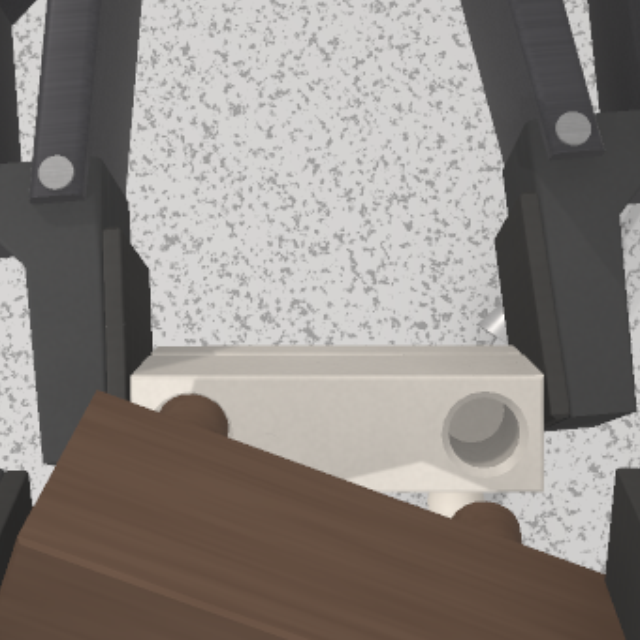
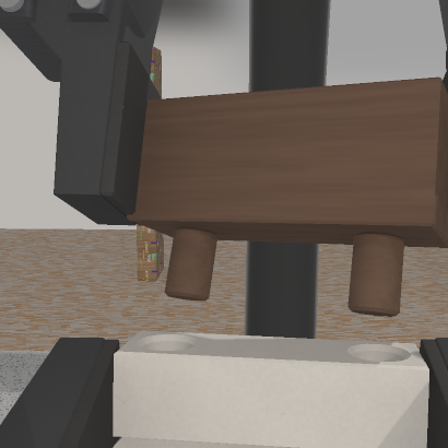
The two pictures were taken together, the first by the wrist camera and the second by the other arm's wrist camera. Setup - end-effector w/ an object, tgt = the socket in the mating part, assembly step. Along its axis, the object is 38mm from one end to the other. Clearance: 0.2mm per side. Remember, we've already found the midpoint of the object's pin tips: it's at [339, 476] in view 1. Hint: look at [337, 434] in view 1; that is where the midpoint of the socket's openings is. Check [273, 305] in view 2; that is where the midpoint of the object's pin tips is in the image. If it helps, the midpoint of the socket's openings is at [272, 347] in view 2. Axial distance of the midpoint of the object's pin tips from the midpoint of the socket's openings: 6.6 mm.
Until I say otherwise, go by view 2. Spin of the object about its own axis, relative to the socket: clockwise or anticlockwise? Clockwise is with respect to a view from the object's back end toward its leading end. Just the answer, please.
clockwise
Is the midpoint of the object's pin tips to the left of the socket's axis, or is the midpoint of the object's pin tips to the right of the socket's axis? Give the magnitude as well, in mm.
0.0 mm
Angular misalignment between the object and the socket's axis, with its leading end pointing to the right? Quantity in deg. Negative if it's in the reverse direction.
-5
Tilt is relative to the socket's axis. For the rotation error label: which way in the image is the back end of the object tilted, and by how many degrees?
Right, 5°
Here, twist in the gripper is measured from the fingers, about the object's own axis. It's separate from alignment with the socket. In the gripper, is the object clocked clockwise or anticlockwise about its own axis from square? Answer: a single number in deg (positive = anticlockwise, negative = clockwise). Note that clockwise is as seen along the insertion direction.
-21
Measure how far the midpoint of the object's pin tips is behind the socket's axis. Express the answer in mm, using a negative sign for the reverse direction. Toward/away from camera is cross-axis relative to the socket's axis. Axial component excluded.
3.3
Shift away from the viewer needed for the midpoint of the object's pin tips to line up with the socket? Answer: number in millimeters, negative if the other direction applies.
-3.3
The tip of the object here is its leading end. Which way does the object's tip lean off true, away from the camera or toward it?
Toward
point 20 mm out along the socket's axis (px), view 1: [338, 482]
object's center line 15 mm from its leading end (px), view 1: [331, 557]
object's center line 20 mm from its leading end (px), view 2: [286, 197]
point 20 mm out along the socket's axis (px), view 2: [275, 232]
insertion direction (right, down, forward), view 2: [-0.03, 1.00, 0.04]
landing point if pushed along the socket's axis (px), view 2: [272, 342]
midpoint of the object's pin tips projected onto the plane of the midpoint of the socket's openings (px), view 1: [339, 460]
